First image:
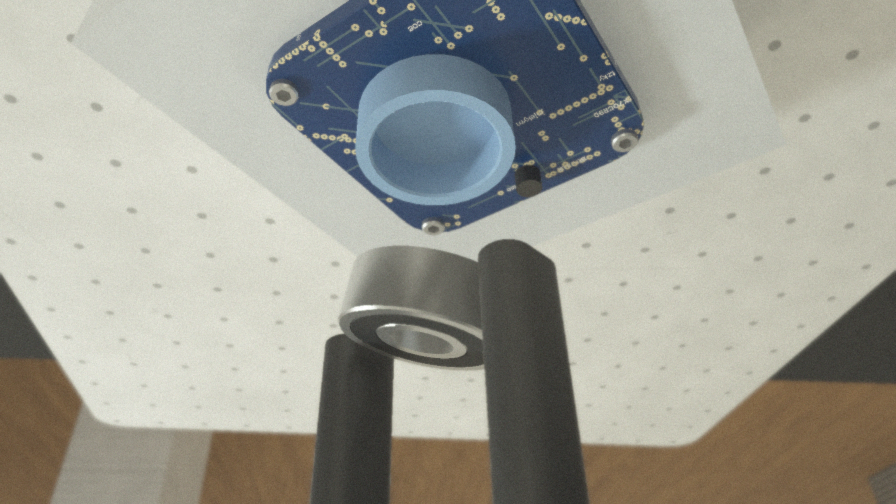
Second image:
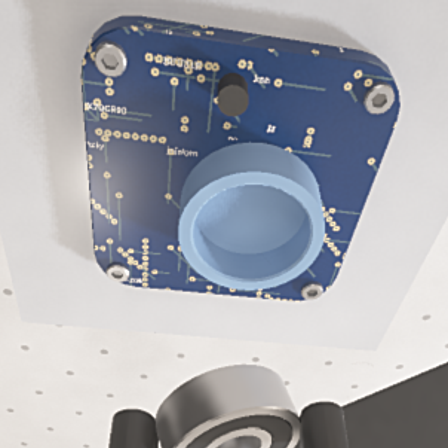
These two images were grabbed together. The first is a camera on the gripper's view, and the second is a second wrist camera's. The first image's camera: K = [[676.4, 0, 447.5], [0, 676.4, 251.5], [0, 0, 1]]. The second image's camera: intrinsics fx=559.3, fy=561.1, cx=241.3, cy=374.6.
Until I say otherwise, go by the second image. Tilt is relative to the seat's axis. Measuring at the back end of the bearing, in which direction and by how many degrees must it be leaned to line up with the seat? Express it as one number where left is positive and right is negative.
+17°
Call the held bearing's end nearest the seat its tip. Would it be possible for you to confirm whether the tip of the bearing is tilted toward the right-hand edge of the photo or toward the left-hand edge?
It is tilted toward the left-hand edge.
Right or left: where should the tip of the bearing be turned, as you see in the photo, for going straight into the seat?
right
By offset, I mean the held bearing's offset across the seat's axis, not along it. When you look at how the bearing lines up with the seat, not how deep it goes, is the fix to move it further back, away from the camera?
No
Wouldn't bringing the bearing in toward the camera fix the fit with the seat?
Yes
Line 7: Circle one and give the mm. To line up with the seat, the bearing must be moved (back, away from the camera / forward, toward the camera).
Forward, toward the camera, 7.8 mm
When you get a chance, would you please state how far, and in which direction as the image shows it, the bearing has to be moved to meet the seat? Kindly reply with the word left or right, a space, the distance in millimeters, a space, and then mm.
right 6.7 mm
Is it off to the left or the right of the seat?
left
